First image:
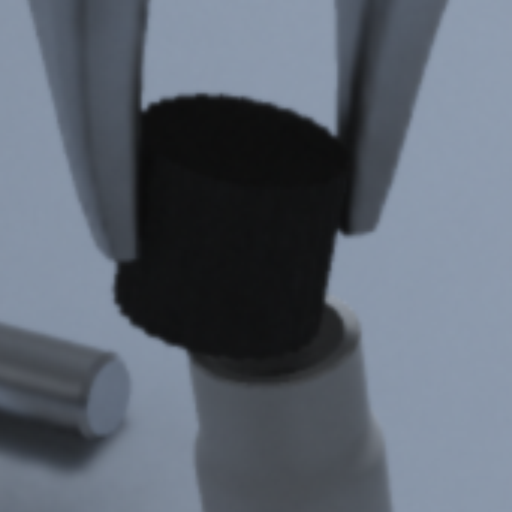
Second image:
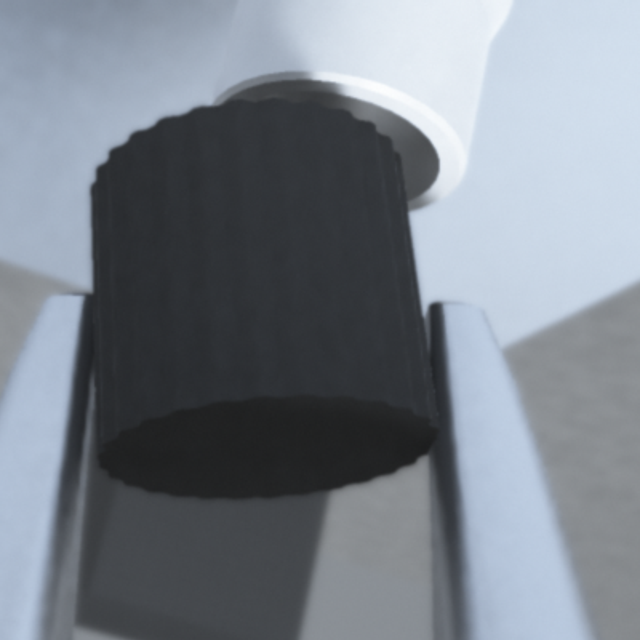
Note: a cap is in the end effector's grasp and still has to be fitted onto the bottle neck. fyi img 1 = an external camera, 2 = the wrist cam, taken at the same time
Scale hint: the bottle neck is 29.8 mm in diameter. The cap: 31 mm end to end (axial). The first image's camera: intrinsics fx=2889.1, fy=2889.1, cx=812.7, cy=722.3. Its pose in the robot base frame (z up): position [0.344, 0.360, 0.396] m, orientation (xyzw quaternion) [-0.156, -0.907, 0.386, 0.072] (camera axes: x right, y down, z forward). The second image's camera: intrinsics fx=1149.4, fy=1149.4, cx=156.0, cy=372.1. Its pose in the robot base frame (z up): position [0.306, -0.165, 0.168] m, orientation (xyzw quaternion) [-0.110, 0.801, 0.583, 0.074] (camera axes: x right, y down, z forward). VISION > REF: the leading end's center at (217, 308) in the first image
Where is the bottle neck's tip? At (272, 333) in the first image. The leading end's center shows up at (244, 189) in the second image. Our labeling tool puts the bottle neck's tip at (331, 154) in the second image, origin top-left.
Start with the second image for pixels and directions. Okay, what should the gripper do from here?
Tilt the cap's back end 17 degrees left and 3 degrees to the far side, pivoting on its leading end. Move the cap 8.5 mm right and 0.7 mm to the far side. Then slide it straight on.
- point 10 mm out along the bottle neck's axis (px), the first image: (265, 285)
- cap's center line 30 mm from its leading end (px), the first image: (242, 146)
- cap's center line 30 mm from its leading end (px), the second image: (266, 444)
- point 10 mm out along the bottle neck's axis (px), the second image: (313, 231)
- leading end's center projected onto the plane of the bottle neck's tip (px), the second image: (259, 134)
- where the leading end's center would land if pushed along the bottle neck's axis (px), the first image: (223, 343)
